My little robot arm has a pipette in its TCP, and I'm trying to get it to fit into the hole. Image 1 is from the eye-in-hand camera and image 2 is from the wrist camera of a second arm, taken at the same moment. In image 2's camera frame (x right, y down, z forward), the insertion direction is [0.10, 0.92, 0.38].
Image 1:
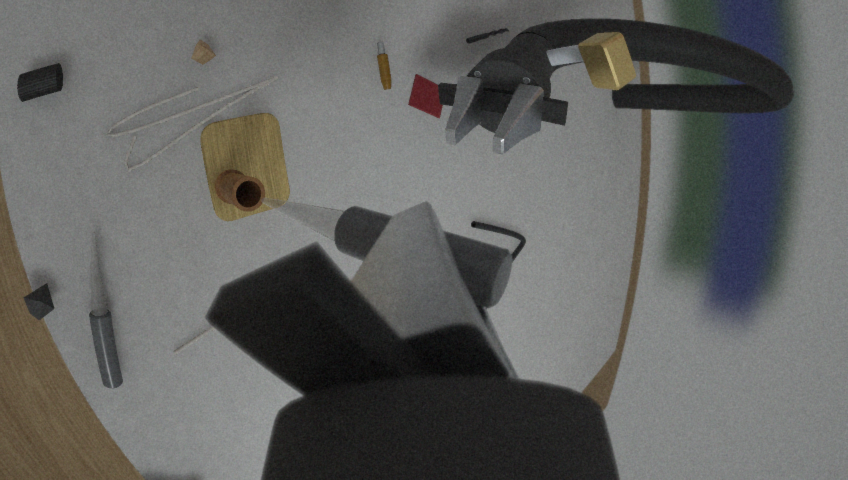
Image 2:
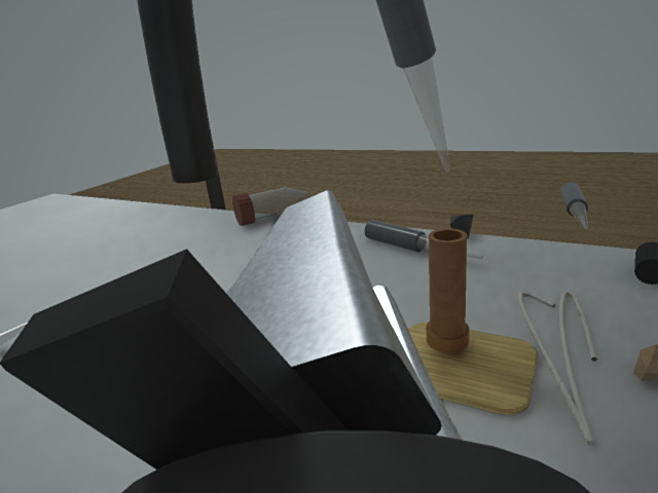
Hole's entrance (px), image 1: [248, 194]
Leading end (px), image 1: [263, 200]
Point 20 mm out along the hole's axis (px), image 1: [257, 198]
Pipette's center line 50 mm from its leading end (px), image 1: [348, 229]
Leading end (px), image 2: [448, 170]
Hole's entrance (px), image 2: [447, 235]
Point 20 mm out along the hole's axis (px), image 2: [447, 194]
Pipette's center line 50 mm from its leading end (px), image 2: [416, 61]
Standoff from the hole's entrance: 31.0 mm
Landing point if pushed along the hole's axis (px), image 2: [447, 235]
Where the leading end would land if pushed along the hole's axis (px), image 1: [248, 193]
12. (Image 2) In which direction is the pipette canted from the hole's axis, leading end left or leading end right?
Right
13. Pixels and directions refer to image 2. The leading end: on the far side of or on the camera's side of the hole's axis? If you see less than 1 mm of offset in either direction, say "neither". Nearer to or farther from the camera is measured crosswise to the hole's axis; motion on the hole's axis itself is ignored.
neither
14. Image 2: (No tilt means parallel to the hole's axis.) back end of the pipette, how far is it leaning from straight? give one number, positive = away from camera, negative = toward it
-15°
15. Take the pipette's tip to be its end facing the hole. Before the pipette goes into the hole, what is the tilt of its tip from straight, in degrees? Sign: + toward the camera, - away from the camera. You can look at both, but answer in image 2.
-15°
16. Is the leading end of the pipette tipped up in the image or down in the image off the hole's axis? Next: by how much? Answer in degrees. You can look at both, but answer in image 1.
Up, 7 degrees
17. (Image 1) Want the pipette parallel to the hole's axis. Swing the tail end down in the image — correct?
No
